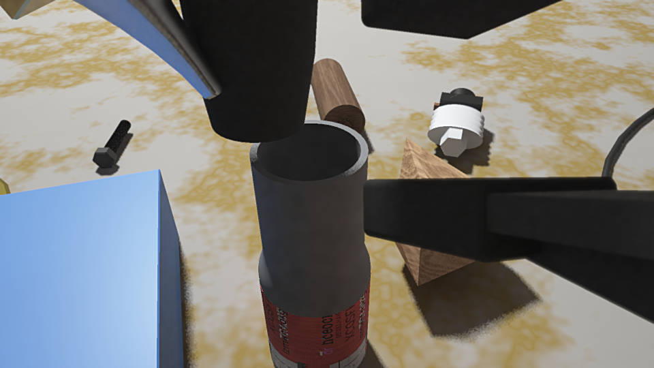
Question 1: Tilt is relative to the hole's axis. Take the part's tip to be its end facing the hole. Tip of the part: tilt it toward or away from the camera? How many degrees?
Away, 4°
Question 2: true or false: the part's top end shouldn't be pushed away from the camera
true
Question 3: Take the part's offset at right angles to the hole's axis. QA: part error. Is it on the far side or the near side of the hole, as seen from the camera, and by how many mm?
Near side, 5.7 mm
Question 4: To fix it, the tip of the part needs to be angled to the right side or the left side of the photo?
It needs to be angled to the right side.
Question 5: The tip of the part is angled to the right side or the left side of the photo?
It is angled to the left side.
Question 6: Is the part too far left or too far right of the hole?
left
